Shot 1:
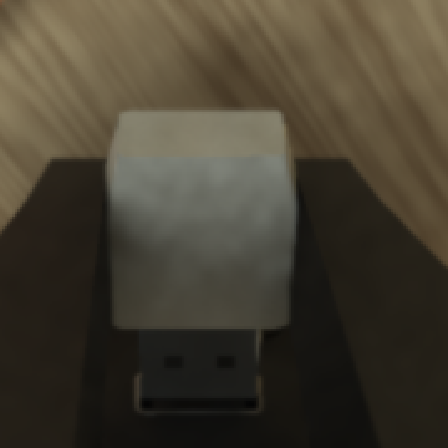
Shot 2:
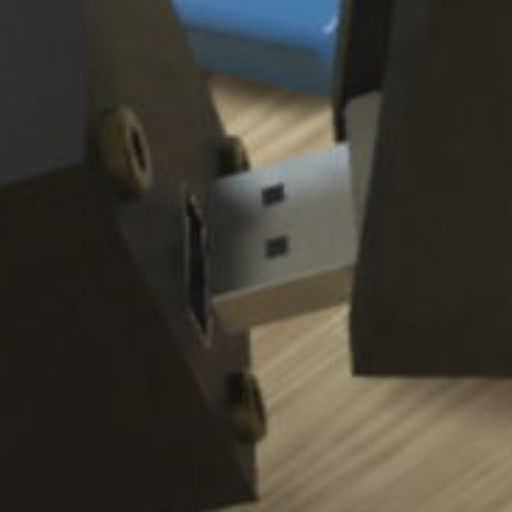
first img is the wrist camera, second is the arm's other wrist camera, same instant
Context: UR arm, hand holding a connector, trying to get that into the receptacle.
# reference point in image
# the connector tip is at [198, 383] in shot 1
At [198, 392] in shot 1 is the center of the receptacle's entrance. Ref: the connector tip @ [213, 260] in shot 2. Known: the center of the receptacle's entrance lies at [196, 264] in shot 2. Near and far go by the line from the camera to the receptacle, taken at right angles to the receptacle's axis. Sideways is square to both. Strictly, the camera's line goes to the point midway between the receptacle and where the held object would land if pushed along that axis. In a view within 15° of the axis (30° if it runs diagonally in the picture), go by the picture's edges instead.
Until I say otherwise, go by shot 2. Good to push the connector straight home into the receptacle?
Yes. It's lined up and straight, so guide it straight in.
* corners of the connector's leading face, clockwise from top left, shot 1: [141, 367], [255, 367], [257, 399], [141, 400]
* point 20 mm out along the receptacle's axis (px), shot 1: [201, 254]
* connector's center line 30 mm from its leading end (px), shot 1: [200, 164]
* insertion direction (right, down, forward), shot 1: [0.00, 0.76, 0.65]
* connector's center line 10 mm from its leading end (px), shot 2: [337, 225]
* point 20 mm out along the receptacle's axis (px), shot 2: [449, 194]
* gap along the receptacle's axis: 1.4 mm
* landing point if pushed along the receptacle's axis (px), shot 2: [196, 264]
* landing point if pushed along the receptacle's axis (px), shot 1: [198, 392]
